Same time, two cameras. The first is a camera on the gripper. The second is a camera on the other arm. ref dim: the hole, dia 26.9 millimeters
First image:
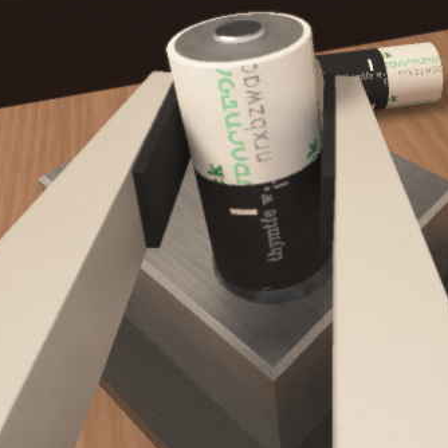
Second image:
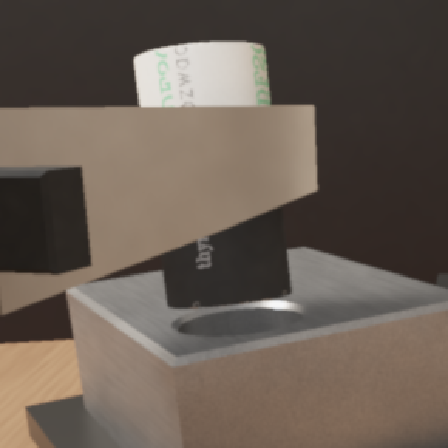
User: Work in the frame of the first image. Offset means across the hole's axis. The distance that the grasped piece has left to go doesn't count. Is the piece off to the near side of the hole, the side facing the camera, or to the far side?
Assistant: near
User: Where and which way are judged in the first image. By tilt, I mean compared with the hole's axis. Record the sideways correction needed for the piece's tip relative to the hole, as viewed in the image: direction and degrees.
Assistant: Left, 3°
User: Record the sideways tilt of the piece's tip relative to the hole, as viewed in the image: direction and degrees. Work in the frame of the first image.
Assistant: Right, 3°
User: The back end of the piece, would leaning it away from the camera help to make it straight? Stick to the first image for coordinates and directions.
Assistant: No
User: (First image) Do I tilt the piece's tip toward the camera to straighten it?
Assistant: No.
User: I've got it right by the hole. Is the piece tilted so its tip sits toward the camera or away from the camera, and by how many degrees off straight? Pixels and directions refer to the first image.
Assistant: Tip toward the camera, 7°
